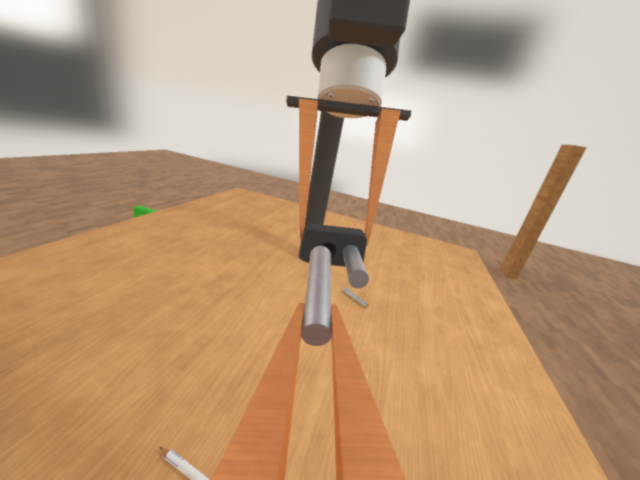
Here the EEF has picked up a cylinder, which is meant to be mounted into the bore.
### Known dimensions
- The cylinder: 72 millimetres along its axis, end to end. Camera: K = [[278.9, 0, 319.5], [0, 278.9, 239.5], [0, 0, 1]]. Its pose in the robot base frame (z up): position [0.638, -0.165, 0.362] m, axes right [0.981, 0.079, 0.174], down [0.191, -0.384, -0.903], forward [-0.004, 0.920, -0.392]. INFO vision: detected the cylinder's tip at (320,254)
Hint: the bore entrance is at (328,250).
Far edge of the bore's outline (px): (328,258)
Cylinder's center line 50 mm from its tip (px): (317,303)
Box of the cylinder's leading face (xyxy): [310, 246, 330, 263]
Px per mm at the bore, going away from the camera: 1.1
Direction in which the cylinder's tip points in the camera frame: [0.03, -0.44, 0.90]

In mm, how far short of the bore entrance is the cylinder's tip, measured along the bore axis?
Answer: Hard to tell from this far: roughly 41 to 65 mm. A closer look would help.
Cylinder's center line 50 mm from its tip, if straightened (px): (319,287)
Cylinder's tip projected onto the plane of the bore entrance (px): (321,237)

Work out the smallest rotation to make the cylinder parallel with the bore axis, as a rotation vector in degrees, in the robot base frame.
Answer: [-10, -1, -1]

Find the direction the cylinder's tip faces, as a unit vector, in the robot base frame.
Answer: [-0.06, 1.00, 0.05]

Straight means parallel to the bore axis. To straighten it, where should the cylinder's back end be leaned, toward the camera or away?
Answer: It should be leaned toward the camera.

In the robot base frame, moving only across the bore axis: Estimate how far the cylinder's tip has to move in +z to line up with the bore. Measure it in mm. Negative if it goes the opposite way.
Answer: -9.9

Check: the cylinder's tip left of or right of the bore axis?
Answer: Left

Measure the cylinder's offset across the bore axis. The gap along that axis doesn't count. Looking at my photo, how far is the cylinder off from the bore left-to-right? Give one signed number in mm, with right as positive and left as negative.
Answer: -5.8 mm

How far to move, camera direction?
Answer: 11.3 mm away from the camera.

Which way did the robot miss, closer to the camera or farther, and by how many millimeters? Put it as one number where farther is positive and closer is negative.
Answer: -11.3 mm
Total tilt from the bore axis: 10°
